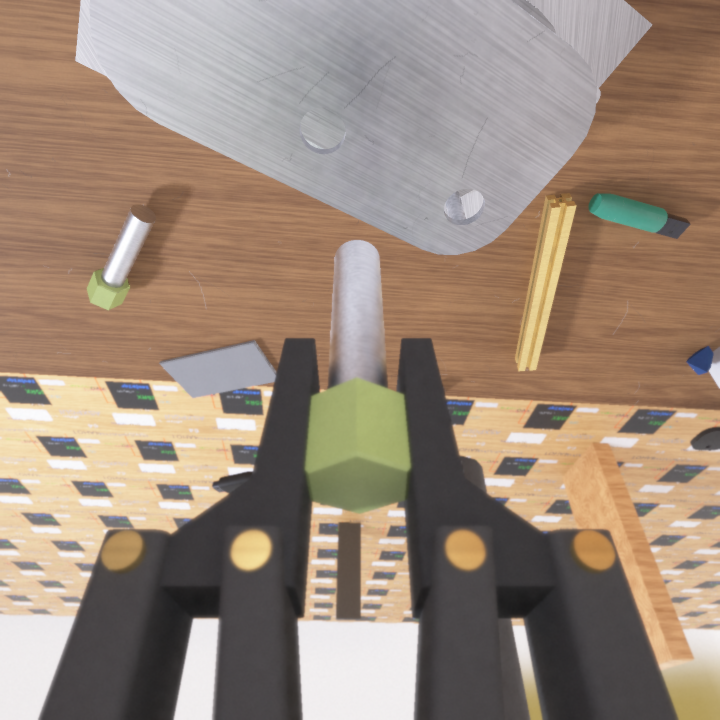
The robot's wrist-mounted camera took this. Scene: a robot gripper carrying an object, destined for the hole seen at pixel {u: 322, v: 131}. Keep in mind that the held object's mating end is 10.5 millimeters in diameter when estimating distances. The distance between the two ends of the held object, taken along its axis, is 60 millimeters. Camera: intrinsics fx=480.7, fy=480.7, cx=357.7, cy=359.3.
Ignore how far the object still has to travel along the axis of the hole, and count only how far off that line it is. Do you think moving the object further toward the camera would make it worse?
No
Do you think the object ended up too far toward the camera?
No
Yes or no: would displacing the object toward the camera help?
Yes
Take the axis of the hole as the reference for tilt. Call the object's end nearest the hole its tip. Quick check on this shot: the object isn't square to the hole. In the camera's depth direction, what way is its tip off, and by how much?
Away from the camera, 4°
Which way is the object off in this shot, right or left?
It's off to the right.
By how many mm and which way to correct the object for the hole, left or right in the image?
9.5 mm left
